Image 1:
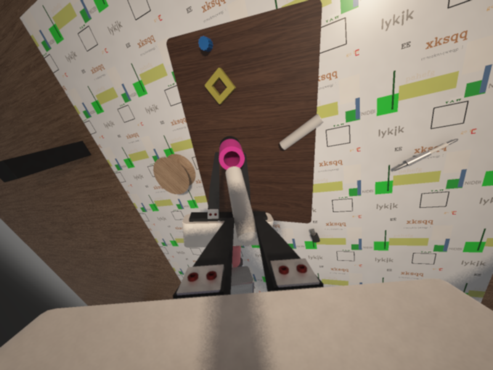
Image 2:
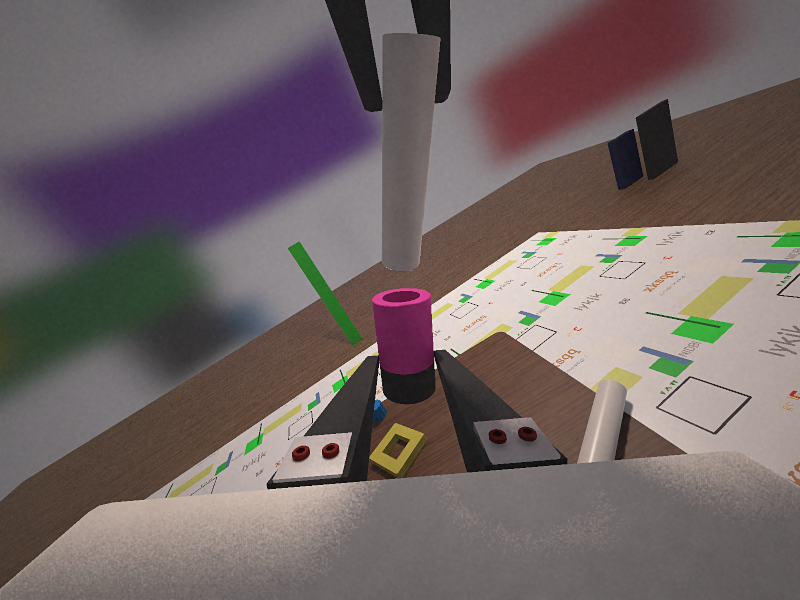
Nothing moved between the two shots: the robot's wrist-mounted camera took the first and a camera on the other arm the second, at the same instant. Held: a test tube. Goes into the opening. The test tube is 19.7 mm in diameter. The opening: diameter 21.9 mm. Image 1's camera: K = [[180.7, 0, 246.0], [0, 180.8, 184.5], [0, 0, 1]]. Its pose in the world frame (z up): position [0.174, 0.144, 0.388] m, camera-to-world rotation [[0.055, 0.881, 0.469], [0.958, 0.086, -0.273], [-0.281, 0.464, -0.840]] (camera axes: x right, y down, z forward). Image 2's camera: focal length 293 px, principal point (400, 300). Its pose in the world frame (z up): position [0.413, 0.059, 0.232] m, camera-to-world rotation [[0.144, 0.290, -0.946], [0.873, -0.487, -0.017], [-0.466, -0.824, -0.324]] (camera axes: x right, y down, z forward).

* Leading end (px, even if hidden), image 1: (233, 172)
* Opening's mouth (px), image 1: (231, 159)
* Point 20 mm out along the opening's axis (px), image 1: (232, 164)
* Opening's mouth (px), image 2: (401, 296)
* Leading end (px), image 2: (400, 262)
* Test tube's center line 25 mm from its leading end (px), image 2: (402, 216)
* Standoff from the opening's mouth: 20.9 mm
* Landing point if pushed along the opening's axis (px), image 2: (403, 301)
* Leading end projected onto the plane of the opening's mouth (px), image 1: (232, 165)
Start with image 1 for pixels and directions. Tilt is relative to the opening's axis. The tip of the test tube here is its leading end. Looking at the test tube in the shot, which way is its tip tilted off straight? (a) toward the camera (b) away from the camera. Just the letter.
a
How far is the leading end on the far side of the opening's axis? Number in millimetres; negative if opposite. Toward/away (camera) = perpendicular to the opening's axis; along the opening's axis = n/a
9.3
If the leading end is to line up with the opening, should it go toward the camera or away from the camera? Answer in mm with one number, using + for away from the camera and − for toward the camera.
-9.3
